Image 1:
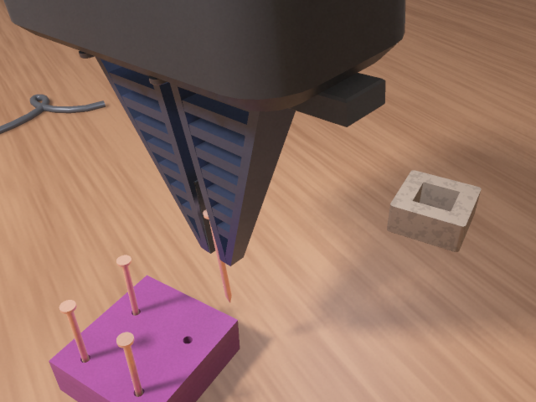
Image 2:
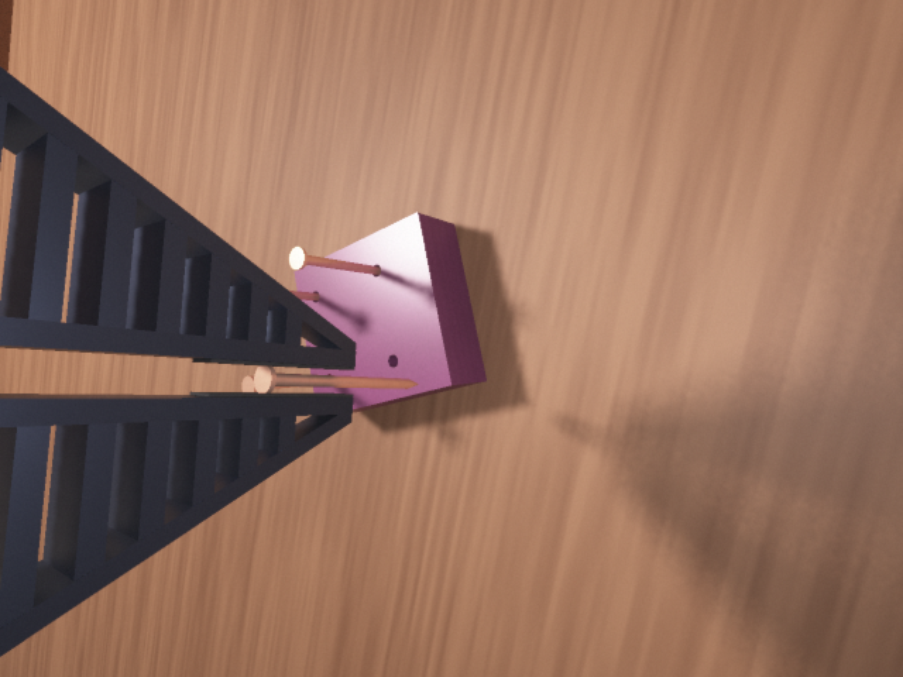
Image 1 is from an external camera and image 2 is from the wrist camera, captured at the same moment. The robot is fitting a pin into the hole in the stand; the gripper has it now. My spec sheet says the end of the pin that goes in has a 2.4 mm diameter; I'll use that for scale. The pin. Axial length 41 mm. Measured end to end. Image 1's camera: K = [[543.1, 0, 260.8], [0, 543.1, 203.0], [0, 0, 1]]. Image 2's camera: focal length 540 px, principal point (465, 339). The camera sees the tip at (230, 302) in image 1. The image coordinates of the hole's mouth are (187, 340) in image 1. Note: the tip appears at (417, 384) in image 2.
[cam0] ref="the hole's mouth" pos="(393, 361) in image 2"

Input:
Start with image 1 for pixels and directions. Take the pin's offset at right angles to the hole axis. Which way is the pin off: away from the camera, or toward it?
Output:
away
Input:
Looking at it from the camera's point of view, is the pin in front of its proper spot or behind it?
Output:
behind
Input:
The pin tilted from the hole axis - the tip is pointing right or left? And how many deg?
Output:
right, 5°
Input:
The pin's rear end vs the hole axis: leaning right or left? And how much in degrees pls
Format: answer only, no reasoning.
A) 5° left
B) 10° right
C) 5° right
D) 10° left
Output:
A
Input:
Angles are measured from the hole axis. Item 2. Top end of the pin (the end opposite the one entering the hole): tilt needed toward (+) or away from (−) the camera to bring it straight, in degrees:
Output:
2°
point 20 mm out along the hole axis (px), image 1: (181, 302)
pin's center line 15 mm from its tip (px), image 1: (223, 272)
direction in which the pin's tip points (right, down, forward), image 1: [0.12, 0.81, 0.57]
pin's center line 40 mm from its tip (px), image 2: (269, 379)
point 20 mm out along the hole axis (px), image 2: (338, 363)
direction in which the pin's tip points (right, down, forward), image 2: [0.60, 0.09, 0.80]
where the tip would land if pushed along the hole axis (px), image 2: (444, 381)
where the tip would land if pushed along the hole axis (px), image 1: (231, 321)
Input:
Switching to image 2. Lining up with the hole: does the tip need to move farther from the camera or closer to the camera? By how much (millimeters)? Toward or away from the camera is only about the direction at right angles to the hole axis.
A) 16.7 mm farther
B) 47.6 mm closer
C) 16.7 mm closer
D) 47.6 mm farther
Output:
A
